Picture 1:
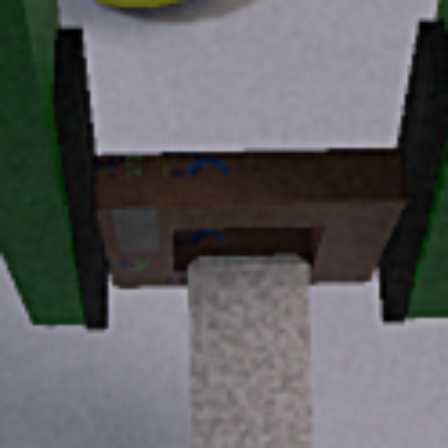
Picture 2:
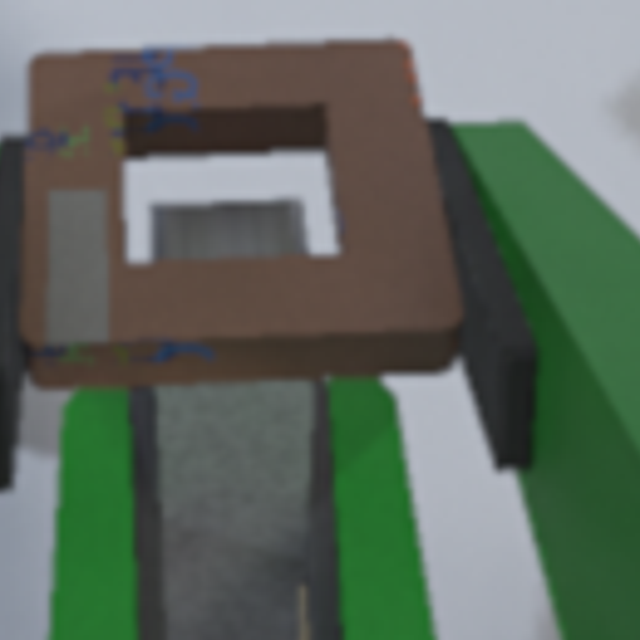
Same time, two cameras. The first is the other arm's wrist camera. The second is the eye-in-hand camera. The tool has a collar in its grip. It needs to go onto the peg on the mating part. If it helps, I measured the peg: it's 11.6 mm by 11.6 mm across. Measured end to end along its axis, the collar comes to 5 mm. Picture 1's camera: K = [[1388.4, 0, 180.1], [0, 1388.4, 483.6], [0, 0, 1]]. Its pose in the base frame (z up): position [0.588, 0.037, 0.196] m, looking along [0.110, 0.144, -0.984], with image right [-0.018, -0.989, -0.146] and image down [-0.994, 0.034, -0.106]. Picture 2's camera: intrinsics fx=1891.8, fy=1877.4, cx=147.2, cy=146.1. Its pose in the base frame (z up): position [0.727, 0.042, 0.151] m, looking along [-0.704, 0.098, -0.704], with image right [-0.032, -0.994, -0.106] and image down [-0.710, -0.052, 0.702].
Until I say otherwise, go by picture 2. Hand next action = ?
It's lined up and straight, so guide it straight on.
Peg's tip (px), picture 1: (245, 269)
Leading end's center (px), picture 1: (245, 250)
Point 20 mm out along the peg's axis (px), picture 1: (241, 78)
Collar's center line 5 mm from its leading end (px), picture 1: (244, 201)
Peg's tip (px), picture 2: (230, 247)
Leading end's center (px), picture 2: (230, 228)
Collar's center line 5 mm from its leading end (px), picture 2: (230, 180)
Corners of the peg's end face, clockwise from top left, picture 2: (163, 203), (289, 198), (300, 293), (167, 298)
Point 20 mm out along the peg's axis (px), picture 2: (229, 40)
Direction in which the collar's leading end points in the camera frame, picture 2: [0.03, 0.72, 0.70]
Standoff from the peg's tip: 2.0 mm
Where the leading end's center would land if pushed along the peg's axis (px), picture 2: (230, 247)
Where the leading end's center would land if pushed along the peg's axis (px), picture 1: (245, 269)
